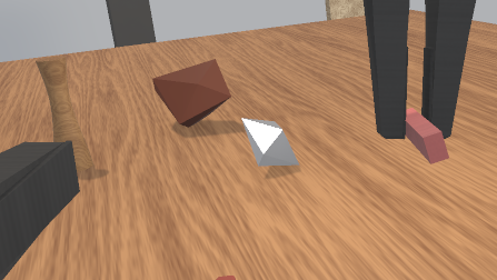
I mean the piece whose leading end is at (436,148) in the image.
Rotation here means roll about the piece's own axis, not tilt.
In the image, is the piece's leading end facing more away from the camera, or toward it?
toward

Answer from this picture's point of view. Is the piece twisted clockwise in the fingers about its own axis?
no
